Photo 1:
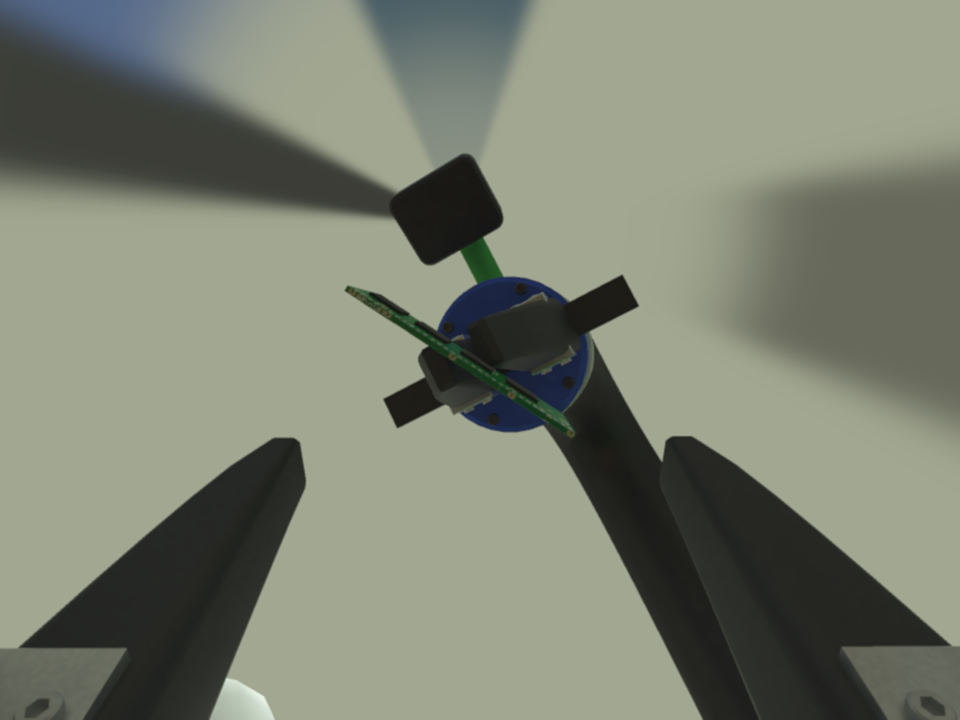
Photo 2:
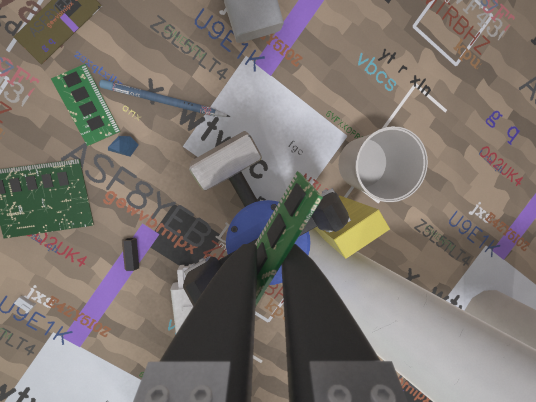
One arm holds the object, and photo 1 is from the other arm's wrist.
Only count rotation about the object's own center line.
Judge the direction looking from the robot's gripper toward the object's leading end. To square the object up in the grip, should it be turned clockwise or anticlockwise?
anticlockwise

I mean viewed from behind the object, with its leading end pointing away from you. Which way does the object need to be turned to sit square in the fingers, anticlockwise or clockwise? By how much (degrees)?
anticlockwise, 29 degrees

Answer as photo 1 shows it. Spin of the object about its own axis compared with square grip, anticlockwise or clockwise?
anticlockwise

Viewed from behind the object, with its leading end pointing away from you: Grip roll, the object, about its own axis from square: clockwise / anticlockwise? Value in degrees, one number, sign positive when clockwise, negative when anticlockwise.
29

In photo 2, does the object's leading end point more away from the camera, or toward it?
away
